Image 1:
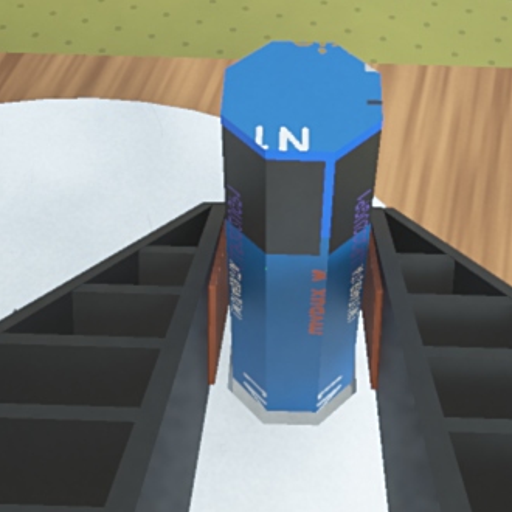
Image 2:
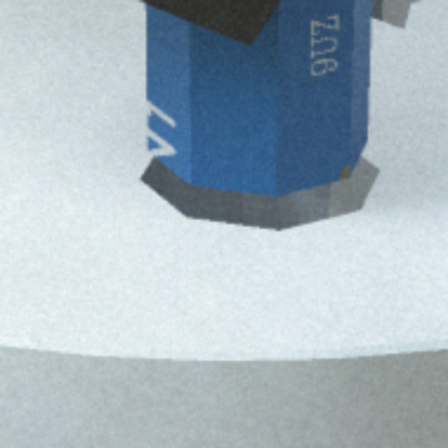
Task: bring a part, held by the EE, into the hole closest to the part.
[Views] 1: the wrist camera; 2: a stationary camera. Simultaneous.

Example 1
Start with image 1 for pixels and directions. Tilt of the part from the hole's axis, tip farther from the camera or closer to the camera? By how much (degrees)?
0°
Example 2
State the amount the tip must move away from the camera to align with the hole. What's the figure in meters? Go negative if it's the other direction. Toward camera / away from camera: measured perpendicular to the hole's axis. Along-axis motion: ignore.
0.0003
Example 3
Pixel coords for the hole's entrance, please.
(292, 366)
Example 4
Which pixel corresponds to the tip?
(293, 358)
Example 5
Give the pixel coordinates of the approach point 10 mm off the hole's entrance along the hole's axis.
(293, 332)
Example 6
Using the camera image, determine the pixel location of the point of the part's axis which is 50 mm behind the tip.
(300, 145)
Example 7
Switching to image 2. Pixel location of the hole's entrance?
(260, 174)
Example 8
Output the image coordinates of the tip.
(258, 146)
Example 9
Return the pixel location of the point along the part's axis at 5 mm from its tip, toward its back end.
(259, 97)
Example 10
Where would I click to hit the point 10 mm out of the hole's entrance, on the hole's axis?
(262, 76)
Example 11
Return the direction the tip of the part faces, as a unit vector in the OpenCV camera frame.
[-0.08, 0.82, 0.57]
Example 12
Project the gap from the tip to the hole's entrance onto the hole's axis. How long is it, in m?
0.0029 m
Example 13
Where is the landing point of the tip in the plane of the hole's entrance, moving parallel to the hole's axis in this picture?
(258, 174)
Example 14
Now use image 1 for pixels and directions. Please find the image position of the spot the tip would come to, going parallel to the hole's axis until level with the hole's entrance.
(292, 367)
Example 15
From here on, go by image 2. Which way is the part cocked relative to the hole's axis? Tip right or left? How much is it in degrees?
0°
